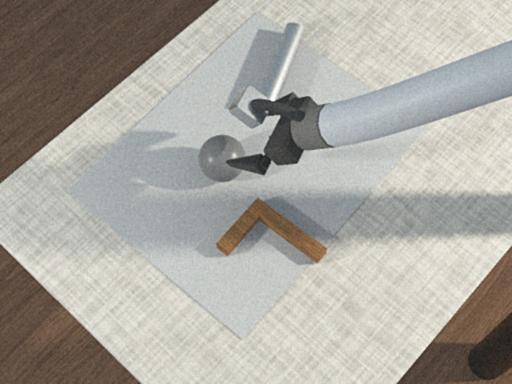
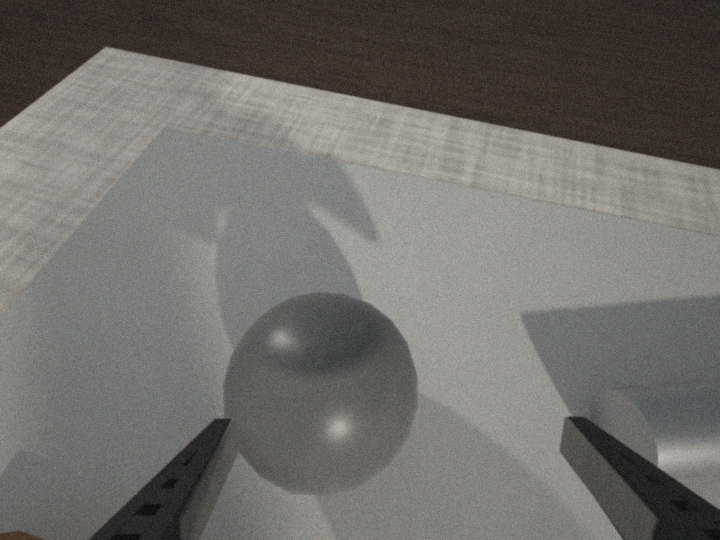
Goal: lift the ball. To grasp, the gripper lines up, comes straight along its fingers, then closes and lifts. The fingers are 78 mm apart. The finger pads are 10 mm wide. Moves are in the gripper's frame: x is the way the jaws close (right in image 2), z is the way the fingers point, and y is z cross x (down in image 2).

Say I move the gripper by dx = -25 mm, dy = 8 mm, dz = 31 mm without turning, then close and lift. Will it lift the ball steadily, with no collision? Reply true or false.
true
